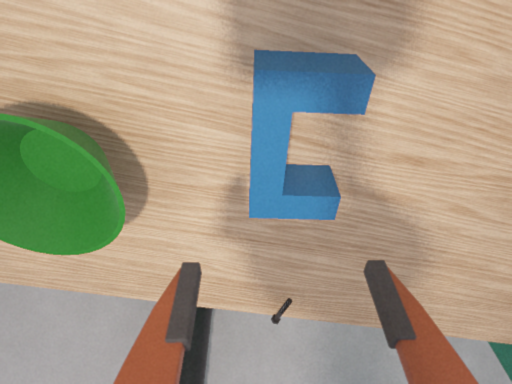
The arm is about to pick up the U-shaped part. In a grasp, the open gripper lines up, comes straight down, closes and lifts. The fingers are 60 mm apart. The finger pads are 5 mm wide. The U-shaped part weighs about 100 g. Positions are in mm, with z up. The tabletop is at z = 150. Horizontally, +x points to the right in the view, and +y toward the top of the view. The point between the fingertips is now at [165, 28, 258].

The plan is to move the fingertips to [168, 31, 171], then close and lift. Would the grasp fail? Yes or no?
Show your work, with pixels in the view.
Open fingertips: [225, 141] and [327, 140]
Their height above the table: 21 mm
Way in: clear.
The fingers overlap it by 14 mm from their tips.
Width at the pads: 19 mm
Once gripped, the pads press on it head-on.
Weight: about 100 g
Center of mass: [288, 142], 12 mm horizontally from the middle of where it's gripped
The pads can hold that.
Answer: No
